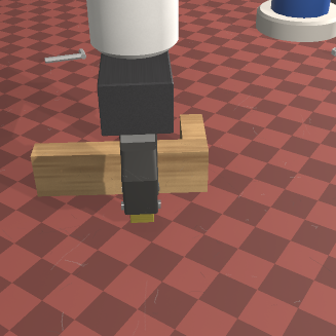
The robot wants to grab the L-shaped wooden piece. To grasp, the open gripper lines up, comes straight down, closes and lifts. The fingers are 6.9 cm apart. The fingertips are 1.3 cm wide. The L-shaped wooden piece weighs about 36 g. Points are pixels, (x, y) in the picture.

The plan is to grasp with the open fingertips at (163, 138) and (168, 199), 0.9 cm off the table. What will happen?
It's held firmly, and lifts cleanly.
